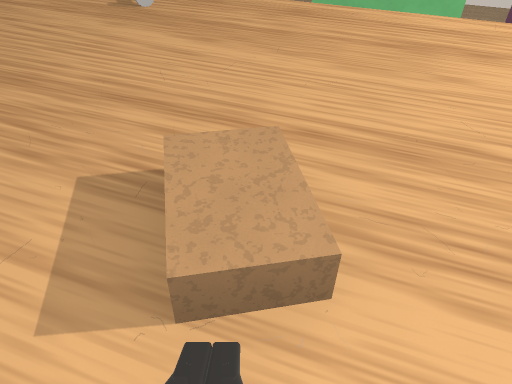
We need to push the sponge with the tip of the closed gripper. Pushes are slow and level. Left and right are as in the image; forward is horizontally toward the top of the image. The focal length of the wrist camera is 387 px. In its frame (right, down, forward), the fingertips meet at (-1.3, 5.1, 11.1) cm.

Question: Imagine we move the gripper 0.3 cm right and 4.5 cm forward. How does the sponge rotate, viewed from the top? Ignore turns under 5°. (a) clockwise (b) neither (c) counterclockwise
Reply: b

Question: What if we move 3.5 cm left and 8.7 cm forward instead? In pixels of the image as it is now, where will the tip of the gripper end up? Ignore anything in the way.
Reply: (153, 183)
